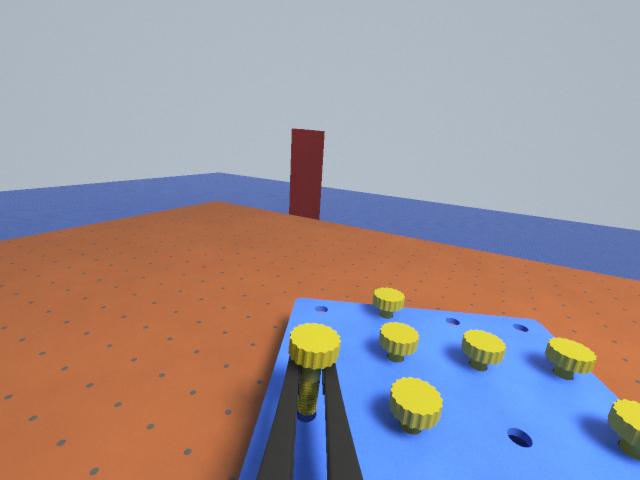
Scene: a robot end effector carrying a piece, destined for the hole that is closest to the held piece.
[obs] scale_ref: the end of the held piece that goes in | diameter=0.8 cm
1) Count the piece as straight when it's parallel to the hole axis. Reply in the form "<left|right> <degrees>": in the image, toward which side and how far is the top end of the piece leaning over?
right 3
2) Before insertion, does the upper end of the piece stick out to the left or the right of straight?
right
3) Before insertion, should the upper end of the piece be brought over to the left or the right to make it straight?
left
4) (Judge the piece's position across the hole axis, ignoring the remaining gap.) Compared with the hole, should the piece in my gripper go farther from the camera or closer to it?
It should go closer to the camera.
